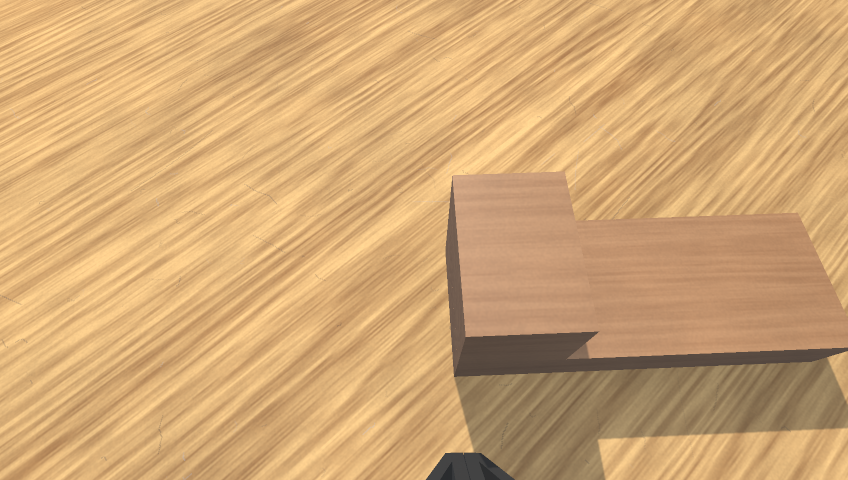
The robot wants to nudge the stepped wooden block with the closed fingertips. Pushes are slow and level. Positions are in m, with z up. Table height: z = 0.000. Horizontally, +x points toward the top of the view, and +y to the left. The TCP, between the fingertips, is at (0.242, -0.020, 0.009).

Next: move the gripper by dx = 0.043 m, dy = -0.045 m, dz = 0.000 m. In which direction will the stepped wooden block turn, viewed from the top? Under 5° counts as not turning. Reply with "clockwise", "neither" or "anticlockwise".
neither

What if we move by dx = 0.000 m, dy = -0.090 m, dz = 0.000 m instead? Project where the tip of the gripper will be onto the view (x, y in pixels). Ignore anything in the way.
(812, 466)

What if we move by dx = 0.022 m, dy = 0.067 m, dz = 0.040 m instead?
(139, 343)
